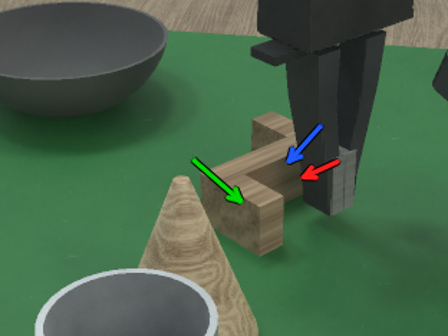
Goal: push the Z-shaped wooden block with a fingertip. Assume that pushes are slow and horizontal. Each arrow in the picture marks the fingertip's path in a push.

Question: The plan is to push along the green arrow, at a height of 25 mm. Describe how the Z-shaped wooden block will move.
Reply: It slides, and turns counterclockwise by about 35° (seen from above).
